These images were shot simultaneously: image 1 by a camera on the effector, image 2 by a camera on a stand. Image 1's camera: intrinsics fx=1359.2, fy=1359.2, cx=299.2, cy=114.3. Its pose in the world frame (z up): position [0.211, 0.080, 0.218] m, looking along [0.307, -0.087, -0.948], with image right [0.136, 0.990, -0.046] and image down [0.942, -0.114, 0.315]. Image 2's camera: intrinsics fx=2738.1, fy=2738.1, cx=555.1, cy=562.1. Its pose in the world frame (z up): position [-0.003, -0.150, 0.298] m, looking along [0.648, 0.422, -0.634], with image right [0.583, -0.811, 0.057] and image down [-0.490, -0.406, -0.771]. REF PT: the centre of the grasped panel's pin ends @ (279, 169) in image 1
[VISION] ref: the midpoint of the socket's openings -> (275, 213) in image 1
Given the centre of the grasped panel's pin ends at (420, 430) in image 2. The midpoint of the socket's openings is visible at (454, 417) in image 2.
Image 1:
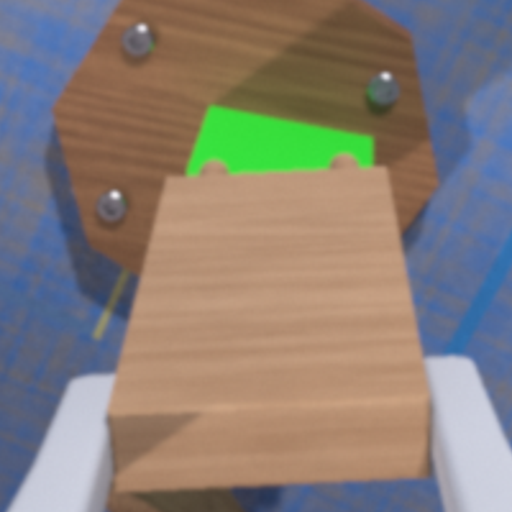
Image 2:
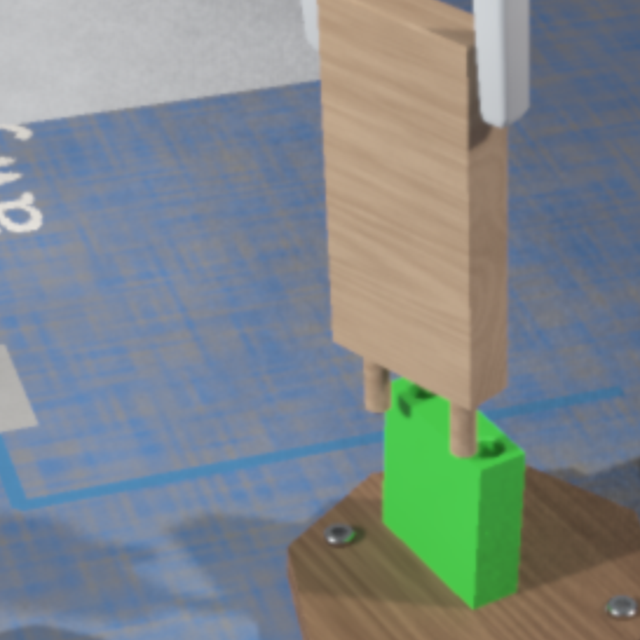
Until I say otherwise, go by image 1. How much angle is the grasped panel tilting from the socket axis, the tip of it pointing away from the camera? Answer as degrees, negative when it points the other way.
1
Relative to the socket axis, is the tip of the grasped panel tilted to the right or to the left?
left
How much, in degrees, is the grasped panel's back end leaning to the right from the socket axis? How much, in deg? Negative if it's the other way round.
3
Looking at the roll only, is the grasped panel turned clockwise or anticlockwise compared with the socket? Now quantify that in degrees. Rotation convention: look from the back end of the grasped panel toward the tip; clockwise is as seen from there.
anticlockwise, 14 degrees
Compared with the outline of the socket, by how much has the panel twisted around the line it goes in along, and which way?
Anticlockwise, 14°.
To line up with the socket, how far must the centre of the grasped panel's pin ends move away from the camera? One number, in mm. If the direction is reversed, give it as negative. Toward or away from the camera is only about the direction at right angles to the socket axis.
7.1
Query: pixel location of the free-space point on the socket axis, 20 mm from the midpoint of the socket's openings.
(265, 271)
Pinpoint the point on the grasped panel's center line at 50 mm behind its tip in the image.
(274, 327)
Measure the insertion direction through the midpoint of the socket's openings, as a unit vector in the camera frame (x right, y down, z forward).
[0.05, -0.32, 0.95]
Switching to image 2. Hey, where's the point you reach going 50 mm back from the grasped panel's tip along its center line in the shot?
(414, 153)
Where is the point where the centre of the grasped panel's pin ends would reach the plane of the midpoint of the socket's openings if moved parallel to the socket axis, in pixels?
(420, 433)
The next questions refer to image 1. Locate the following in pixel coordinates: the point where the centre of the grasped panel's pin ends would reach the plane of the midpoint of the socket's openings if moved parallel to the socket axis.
(279, 167)
